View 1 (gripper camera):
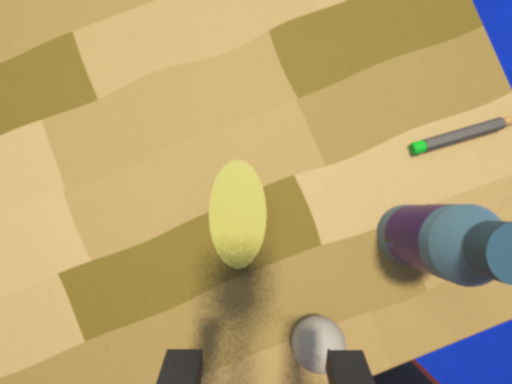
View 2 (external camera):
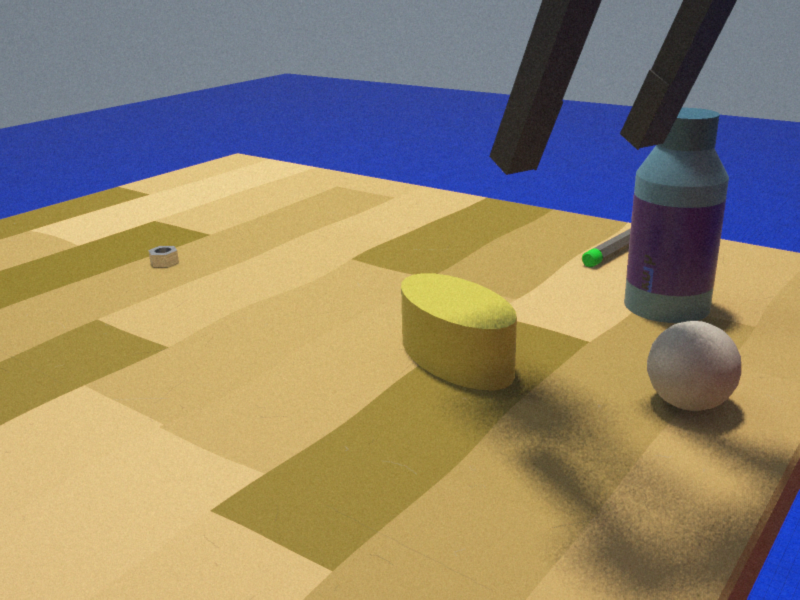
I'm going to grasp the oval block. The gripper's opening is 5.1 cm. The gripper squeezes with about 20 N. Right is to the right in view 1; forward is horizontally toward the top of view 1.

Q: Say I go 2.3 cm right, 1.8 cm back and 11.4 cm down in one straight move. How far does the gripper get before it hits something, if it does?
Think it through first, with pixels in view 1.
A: Path of the gripper's tip: (264, 357) to (290, 310)
Height above the table: 10.8 cm to -0.6 cm
After 8.2 cm, a finger hits the ball at (323, 325).
Answer: About 8.2 cm
